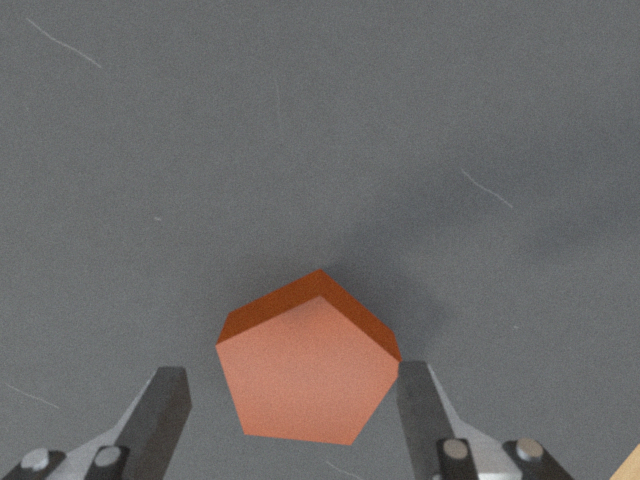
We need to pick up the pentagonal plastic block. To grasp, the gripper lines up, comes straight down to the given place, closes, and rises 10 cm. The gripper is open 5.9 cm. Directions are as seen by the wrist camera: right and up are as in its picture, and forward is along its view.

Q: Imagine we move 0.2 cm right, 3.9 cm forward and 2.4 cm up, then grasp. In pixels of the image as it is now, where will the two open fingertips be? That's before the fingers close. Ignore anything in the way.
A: (229, 287) and (382, 283)

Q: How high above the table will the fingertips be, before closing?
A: 0.5 cm

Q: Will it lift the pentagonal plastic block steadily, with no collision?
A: No

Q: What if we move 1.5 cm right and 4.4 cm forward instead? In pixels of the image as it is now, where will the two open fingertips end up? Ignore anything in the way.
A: (263, 345) and (411, 341)

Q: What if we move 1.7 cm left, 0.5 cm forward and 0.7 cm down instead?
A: (139, 402) and (337, 398)

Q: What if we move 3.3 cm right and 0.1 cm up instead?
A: (305, 382) and (513, 377)

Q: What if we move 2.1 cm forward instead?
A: (210, 363) and (384, 359)

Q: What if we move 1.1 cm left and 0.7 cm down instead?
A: (152, 411) and (359, 406)
